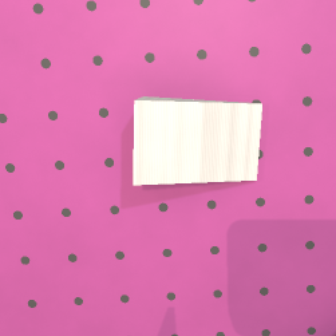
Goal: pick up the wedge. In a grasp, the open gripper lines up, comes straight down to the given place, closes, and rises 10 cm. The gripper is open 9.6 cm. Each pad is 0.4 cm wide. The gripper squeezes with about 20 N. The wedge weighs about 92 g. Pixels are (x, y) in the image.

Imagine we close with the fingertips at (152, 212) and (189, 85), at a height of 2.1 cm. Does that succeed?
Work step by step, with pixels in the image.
Way in: clear.
The fingers overlap it by 1.0 cm from their tips.
Width at the pads: 6.0 cm
Once gripped, the pads press on it about 15° from head-on.
Weight: about 92 g
Center of mass: (183, 140), 0.7 cm horizontally from the middle of where it's gripped
The pads can hold that.
Answer: Yes
